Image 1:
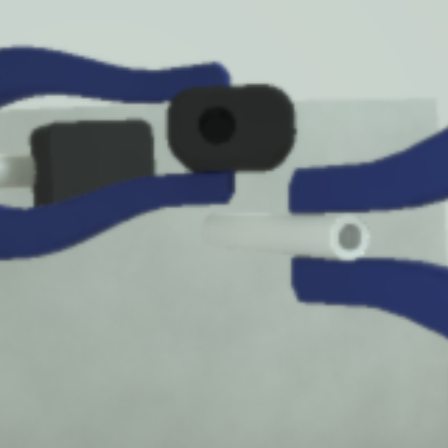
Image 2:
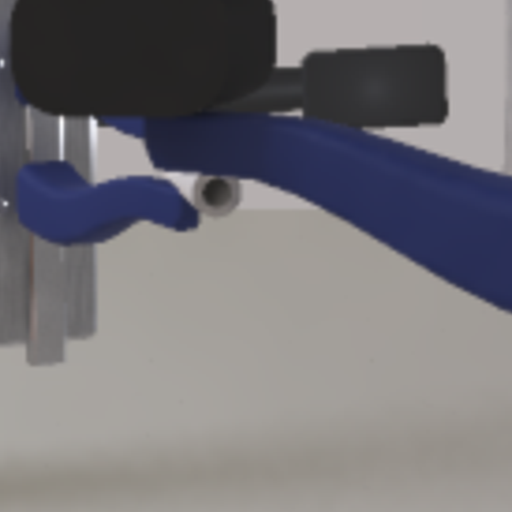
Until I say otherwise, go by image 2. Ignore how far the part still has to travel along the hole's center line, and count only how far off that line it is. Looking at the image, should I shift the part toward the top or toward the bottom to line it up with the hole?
Shift it toward the top of the image.
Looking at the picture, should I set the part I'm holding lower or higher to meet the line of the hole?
higher
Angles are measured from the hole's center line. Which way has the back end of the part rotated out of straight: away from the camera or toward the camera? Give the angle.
Away from the camera, 23°
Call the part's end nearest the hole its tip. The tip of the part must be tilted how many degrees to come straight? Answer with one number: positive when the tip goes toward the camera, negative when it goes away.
-23°
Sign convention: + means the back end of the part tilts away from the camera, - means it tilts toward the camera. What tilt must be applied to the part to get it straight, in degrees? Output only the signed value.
-23
